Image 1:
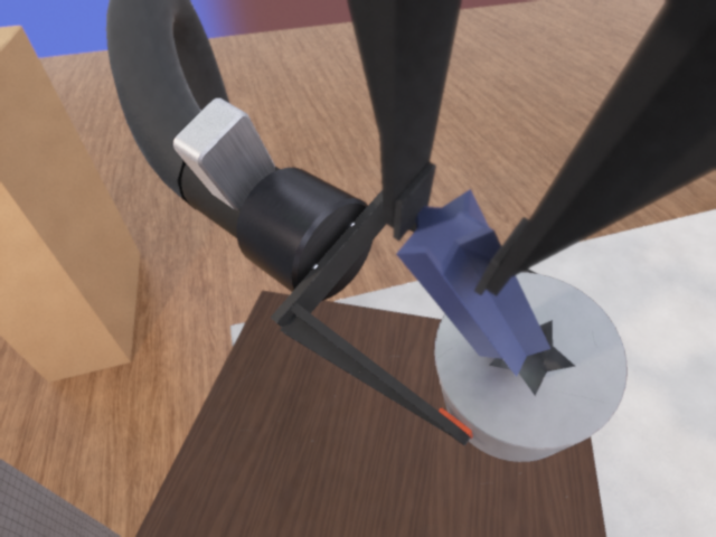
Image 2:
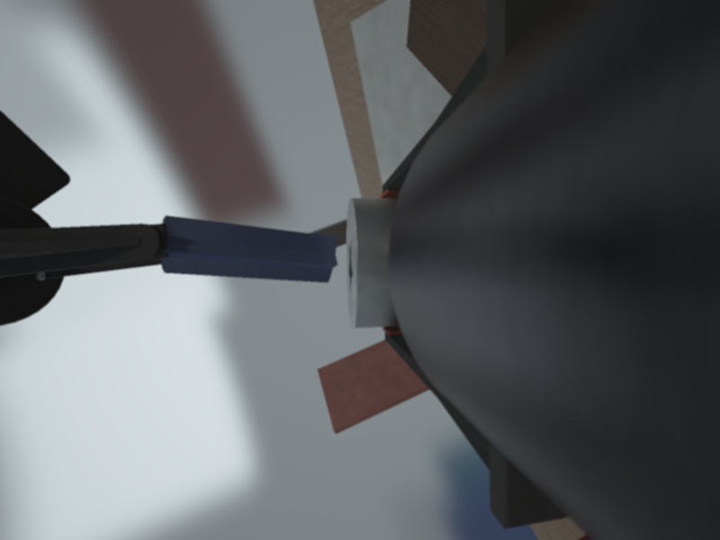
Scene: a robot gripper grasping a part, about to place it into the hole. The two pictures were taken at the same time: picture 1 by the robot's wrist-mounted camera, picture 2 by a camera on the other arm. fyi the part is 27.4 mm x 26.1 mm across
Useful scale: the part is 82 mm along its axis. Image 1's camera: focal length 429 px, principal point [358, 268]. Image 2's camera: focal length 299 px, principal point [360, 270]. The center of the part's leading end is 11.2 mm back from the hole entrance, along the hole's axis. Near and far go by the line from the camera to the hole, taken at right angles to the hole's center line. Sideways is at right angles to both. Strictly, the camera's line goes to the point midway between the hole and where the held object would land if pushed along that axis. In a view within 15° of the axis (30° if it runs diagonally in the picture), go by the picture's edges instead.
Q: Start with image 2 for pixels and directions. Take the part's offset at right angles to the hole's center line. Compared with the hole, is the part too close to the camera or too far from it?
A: Too close
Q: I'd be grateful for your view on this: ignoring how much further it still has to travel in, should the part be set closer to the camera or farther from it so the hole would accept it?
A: farther
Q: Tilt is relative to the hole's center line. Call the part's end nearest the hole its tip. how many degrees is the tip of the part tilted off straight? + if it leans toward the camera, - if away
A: -17°
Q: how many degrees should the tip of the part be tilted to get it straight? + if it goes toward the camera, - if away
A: +17°
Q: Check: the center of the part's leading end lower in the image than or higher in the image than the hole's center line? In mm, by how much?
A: Higher, 4.0 mm
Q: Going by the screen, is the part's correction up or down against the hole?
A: The correction is down on the screen.
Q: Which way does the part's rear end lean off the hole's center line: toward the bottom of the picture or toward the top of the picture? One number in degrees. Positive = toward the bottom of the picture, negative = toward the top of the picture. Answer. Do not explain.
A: -6
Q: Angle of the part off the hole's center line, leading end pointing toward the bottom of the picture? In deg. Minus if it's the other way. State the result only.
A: 6
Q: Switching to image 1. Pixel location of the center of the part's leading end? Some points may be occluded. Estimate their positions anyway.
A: [513, 343]
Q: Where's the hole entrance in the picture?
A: [530, 352]
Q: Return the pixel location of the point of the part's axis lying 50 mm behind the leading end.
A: [476, 284]
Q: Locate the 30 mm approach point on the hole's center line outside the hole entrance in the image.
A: [540, 329]
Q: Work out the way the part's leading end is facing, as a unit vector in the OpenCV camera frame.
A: [0.49, 0.50, 0.71]
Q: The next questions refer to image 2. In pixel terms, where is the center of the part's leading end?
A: [331, 258]
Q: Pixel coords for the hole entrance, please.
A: [350, 264]
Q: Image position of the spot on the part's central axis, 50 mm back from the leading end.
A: [238, 249]
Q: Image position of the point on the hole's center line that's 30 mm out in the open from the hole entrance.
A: [299, 265]
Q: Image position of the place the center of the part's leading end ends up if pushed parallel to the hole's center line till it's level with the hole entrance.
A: [351, 257]
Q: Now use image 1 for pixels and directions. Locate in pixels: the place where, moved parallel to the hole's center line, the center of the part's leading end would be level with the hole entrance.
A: [510, 351]
